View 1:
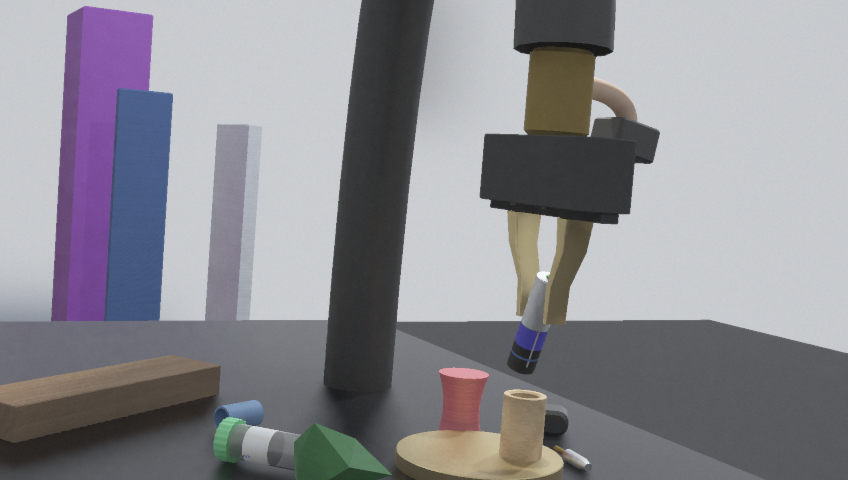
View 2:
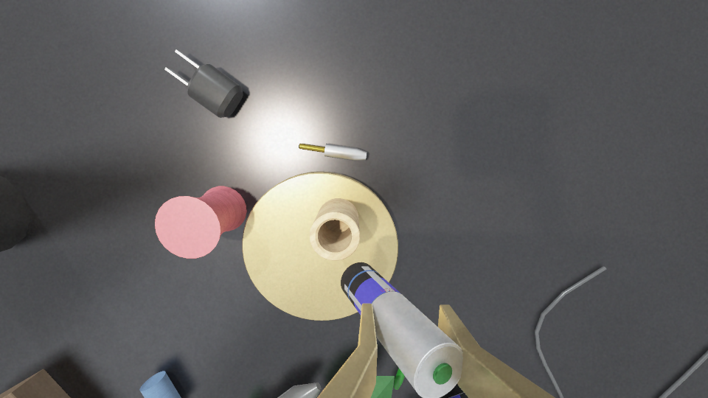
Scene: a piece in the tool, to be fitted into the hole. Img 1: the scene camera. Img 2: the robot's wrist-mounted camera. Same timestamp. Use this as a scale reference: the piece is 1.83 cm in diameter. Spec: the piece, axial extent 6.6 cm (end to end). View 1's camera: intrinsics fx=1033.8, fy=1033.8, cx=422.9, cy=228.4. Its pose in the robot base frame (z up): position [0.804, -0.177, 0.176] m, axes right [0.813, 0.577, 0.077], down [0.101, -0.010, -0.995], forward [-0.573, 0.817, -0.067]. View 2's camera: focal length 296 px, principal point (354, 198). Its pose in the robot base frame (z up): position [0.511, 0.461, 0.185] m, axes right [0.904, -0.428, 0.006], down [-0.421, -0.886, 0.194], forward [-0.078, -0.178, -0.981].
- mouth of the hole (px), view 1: (525, 394)
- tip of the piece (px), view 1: (520, 367)
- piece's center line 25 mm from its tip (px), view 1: (531, 333)
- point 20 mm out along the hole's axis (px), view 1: (527, 364)
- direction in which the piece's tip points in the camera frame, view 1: [-0.26, 0.89, 0.37]
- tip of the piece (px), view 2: (357, 279)
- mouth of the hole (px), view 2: (334, 237)
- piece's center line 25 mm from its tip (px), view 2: (380, 304)
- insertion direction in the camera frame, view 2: [-0.01, -0.19, 0.98]
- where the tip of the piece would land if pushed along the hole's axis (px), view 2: (357, 261)
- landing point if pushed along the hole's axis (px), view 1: (517, 400)
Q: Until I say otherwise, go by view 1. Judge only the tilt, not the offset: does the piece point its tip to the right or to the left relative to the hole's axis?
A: left
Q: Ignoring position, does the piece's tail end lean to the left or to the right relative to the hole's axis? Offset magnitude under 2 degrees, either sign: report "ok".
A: right
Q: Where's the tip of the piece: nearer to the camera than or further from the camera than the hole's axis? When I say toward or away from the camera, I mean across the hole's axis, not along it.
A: nearer
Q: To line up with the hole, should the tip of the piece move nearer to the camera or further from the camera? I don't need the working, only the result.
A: further
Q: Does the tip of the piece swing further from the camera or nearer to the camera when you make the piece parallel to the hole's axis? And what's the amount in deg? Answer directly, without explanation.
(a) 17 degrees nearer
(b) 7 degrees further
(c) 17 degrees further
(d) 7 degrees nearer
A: a
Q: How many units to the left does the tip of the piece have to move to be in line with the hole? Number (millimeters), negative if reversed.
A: -4.7
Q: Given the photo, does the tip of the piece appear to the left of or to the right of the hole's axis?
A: left
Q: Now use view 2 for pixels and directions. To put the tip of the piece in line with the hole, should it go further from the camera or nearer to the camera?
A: nearer
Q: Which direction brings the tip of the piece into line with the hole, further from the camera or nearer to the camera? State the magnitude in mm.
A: nearer, 14.0 mm
